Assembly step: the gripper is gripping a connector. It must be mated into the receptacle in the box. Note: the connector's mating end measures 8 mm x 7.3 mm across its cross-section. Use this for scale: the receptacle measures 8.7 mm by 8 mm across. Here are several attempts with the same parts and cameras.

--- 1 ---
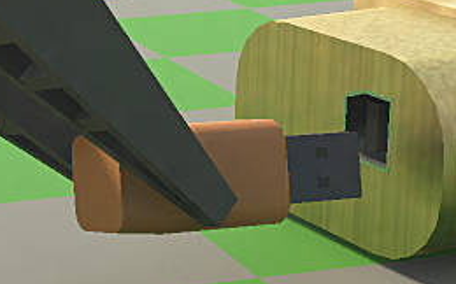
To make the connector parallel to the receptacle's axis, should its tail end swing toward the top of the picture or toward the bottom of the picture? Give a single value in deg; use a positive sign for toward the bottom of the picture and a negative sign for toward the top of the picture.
4
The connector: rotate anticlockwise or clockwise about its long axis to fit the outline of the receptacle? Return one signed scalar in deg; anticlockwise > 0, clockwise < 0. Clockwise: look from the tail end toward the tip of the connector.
-16
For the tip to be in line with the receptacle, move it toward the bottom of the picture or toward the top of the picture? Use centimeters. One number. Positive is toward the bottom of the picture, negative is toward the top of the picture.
-0.40
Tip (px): (341, 164)

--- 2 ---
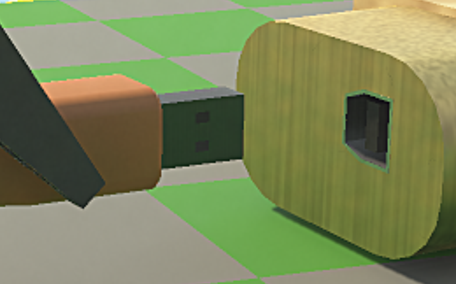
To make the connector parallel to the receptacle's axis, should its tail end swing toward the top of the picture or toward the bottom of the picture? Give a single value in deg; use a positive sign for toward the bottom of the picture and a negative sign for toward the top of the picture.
1
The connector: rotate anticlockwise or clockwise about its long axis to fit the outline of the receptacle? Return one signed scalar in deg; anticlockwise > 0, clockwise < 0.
-2
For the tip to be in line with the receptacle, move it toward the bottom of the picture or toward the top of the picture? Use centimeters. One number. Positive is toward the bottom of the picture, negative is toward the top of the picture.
0.35
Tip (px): (228, 119)

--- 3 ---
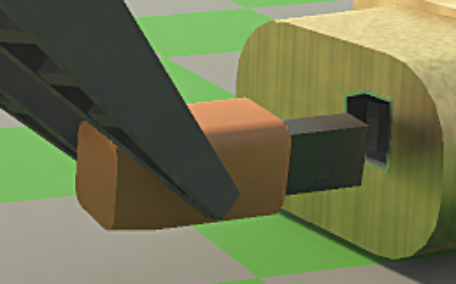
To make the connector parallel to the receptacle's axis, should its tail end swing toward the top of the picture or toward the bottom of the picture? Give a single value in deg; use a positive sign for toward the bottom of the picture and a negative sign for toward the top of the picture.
2
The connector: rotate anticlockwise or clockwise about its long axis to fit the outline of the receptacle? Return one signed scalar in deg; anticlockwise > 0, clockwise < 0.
6
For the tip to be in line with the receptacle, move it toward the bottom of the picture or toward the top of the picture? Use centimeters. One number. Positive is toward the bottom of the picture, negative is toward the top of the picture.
-0.18
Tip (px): (349, 144)

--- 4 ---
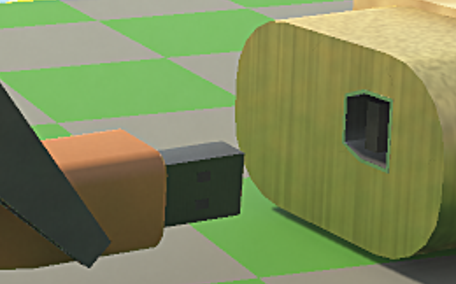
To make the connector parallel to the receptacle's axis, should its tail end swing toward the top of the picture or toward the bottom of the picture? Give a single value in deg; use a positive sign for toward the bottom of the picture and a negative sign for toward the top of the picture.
0
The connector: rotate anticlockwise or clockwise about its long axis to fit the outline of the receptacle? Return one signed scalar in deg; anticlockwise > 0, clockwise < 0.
3
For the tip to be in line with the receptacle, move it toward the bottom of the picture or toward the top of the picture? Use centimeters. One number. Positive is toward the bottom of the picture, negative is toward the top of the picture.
-0.29
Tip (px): (226, 173)

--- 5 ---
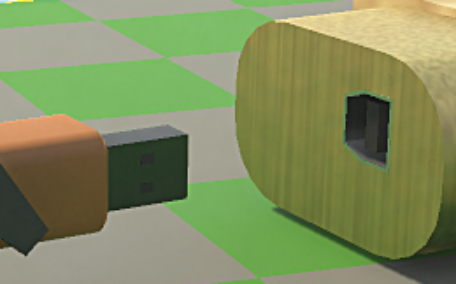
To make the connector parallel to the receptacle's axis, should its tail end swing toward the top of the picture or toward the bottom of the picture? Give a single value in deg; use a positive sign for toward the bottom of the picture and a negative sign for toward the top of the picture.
0
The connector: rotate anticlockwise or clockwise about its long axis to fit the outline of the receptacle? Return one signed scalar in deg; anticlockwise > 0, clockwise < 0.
0
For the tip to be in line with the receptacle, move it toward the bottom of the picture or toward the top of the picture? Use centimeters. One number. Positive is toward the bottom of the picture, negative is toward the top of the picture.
0.00
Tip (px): (172, 157)

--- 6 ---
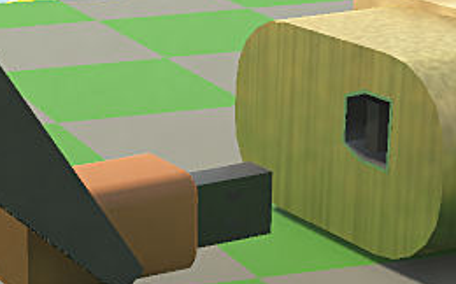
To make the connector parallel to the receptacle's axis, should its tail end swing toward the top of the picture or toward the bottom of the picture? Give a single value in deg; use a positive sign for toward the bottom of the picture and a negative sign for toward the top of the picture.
-1
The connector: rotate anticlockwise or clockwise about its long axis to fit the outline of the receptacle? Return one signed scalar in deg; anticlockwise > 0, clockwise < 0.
0
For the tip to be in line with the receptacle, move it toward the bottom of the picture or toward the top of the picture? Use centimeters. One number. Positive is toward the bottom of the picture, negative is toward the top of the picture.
-0.59
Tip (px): (254, 193)

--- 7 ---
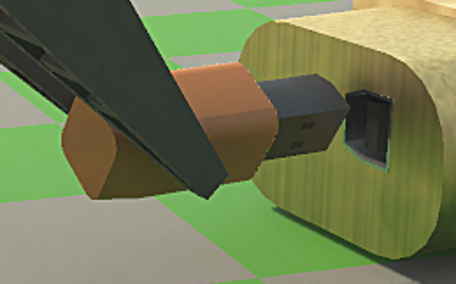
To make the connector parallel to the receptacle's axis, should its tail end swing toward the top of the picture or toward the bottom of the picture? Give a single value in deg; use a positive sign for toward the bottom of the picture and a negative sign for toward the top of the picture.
0
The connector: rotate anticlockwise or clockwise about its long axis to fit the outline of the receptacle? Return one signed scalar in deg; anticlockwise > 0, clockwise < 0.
32
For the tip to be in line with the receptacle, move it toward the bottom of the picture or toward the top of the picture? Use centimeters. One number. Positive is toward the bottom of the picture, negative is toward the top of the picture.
0.32
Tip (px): (324, 108)
